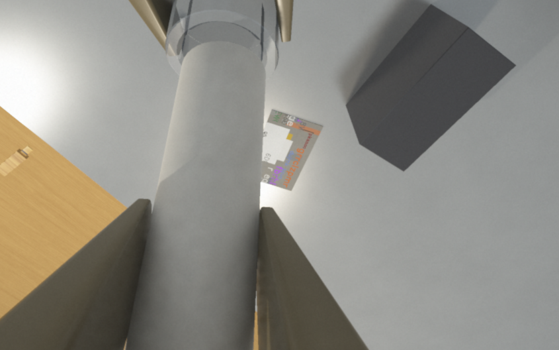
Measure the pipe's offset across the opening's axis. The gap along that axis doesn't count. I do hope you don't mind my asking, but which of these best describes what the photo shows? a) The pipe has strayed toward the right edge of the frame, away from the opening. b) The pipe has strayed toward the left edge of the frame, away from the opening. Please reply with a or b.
a
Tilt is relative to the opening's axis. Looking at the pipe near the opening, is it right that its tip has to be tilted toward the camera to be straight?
Yes
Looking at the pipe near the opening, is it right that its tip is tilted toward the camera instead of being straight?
No
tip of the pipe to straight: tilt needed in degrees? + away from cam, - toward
-2°
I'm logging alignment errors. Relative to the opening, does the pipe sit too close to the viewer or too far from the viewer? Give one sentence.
It sits too close to the viewer.
